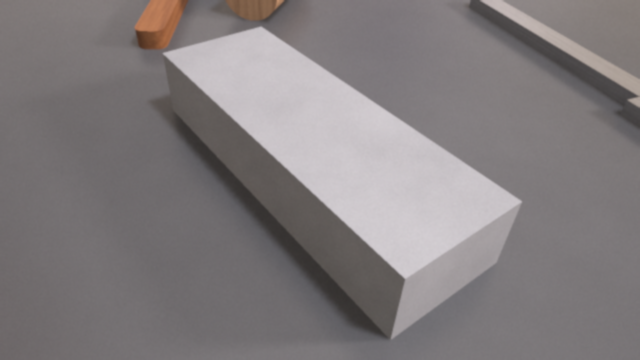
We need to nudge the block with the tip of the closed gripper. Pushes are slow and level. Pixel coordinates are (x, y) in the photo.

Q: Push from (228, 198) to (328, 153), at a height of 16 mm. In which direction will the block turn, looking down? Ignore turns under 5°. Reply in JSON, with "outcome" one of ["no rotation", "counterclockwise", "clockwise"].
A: {"outcome": "counterclockwise"}
